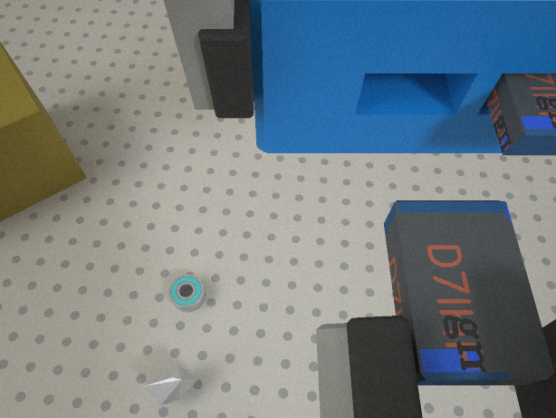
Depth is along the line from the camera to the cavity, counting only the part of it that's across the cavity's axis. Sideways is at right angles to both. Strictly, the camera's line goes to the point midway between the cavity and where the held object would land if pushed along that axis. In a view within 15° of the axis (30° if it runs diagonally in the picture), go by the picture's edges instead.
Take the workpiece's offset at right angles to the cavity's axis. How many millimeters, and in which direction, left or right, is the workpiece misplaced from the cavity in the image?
0.8 mm, right

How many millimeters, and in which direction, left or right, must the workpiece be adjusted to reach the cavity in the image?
0.8 mm, left

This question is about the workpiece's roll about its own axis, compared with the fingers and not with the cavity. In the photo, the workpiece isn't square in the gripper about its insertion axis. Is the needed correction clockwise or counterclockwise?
Counterclockwise

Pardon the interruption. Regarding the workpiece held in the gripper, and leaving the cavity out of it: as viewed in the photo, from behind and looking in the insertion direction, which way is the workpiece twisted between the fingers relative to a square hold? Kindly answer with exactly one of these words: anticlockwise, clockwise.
clockwise

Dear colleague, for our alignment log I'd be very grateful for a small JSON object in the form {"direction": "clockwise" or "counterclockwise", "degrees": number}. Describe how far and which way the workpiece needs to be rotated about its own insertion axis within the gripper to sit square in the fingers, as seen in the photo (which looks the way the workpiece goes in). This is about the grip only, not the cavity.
{"direction": "counterclockwise", "degrees": 11}
